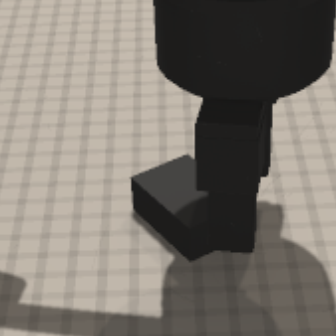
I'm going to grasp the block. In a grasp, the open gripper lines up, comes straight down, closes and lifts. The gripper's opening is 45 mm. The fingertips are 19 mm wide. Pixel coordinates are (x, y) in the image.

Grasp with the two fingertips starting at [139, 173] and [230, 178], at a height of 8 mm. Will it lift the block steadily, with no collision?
No.
